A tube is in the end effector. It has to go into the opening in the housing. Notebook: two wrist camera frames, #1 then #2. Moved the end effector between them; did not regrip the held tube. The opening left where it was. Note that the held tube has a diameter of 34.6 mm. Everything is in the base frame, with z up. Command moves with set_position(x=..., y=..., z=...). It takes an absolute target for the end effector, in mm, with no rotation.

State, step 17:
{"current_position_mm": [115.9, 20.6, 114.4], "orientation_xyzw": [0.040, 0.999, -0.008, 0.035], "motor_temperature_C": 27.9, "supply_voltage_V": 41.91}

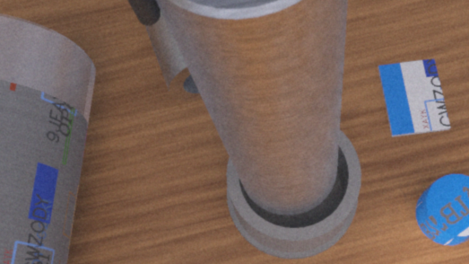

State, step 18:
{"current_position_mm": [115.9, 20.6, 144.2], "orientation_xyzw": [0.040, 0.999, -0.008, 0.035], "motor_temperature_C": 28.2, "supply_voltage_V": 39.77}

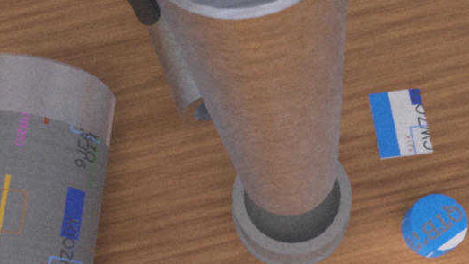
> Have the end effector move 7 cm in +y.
set_position(x=115.9, y=90.6, z=144.2)
